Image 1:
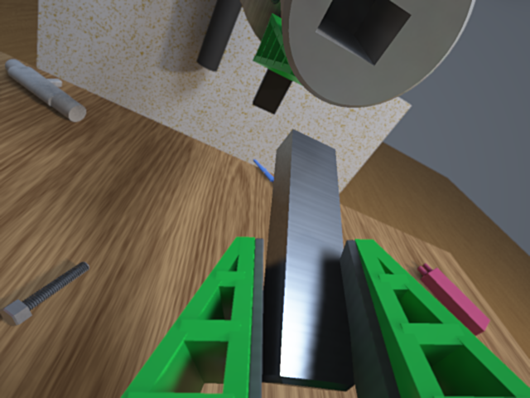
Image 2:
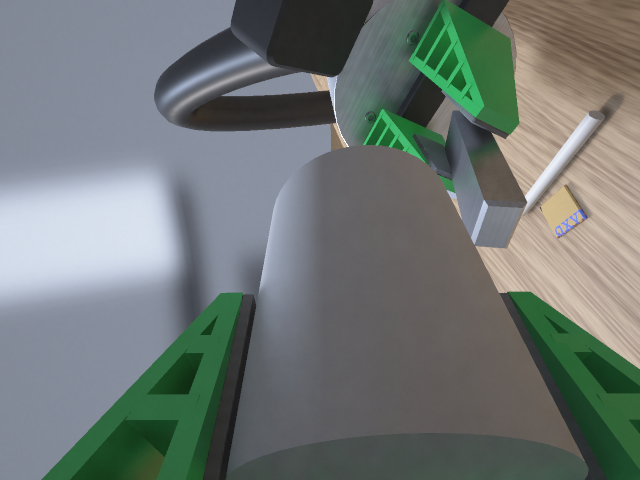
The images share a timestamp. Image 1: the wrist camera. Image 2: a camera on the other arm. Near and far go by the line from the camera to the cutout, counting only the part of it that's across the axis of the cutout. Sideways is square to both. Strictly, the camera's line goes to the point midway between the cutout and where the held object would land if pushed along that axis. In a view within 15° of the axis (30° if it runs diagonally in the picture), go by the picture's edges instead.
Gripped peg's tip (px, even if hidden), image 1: x=305, y=147
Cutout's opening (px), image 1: x=362, y=23
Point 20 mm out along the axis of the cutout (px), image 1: x=389, y=56
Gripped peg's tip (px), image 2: x=496, y=228
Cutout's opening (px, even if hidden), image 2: x=365, y=213
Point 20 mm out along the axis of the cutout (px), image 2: x=358, y=169
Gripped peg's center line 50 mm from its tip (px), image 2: x=464, y=139
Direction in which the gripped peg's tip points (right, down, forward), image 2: [-0.17, 0.65, -0.74]
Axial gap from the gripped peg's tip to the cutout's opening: 0.9 mm
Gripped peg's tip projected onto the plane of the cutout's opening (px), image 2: x=498, y=230
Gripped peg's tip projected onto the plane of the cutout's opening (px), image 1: x=305, y=145
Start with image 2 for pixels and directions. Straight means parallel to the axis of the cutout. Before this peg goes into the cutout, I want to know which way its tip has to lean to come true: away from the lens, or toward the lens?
Away from the lens
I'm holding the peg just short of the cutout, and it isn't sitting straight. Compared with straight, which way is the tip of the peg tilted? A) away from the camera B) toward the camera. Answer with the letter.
B
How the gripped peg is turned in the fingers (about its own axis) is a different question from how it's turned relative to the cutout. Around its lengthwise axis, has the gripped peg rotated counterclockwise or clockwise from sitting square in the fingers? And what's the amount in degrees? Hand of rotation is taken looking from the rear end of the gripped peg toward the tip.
Clockwise, 26 degrees
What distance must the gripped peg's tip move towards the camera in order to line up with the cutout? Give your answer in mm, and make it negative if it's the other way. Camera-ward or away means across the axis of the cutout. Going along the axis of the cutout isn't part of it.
+19.9
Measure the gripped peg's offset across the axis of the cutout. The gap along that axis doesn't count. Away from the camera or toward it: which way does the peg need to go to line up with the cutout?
toward
